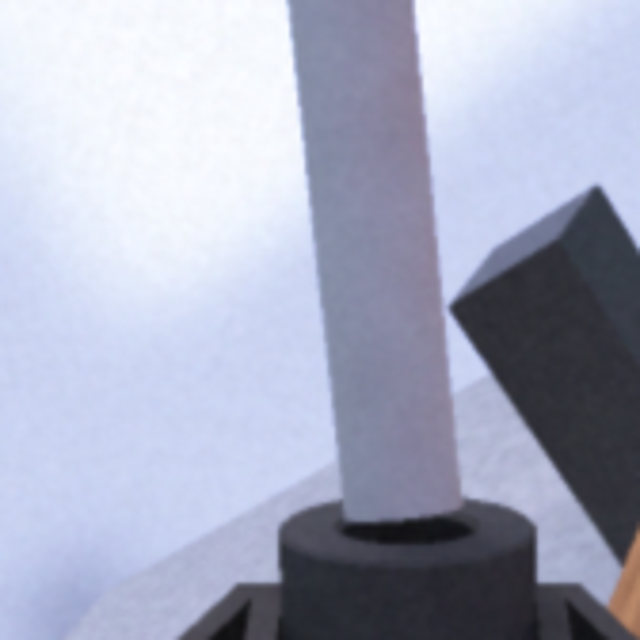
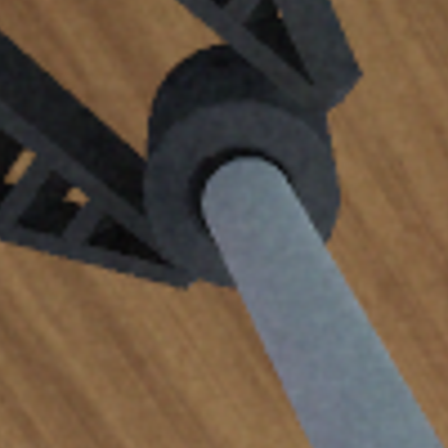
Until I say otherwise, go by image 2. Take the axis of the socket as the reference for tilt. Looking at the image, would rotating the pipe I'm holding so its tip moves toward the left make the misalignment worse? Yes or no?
Yes
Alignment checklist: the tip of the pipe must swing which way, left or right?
right
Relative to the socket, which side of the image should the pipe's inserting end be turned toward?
Right
